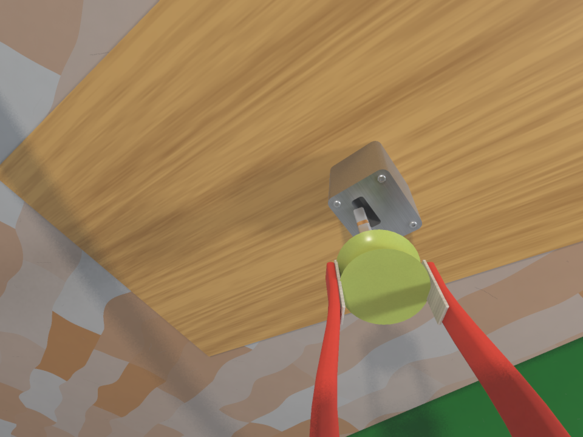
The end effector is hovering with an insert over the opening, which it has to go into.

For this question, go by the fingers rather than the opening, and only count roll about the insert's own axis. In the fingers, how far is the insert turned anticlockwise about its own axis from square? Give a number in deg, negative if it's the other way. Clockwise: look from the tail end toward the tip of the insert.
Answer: +24
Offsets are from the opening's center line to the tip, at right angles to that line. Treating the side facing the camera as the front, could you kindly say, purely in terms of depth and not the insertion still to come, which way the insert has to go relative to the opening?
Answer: Toward the front
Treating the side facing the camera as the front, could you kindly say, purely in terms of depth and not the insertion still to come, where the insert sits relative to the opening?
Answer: Behind it
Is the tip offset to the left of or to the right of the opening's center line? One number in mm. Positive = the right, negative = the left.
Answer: -2.9
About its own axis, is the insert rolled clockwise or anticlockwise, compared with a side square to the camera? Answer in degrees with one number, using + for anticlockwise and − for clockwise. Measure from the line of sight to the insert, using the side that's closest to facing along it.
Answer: +3
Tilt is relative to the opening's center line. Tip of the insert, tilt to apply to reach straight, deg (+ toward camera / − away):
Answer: -3°
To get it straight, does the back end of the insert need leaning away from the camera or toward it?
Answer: Toward the camera
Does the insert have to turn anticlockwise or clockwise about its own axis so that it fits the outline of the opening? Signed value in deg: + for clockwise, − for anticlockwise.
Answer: -14
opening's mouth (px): (366, 212)
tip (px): (362, 220)
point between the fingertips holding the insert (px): (377, 268)
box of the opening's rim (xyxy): [350, 195, 382, 228]
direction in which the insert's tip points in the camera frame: [0.00, -0.58, 0.82]
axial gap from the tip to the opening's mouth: 1.2 mm
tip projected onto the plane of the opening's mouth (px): (362, 219)
